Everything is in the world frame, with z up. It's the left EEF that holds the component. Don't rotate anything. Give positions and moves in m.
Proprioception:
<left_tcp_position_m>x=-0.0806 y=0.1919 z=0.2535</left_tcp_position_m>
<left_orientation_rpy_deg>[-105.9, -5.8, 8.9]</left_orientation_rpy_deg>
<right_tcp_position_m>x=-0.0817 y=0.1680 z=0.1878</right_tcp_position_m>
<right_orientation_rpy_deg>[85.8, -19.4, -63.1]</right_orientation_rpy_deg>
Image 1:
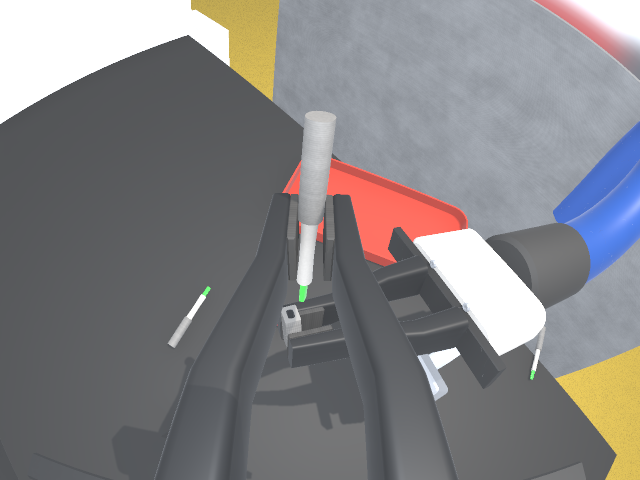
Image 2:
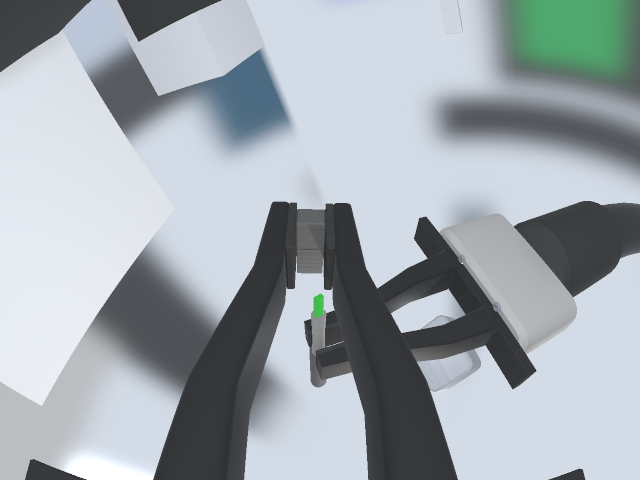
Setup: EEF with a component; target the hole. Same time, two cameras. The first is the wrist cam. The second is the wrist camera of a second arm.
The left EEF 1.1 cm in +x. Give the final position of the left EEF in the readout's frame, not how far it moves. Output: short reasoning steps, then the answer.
Now at x=-0.0806 y=0.1919 z=0.2535
Move by x=0.0110 y=0.0000 z=0.0000
x: -0.0806 + 0.0110 = -0.0696
y: 0.1919 + 0.0000 = 0.1919
z: 0.2535 + 0.0000 = 0.2535
So: x=-0.0696 y=0.1919 z=0.2535
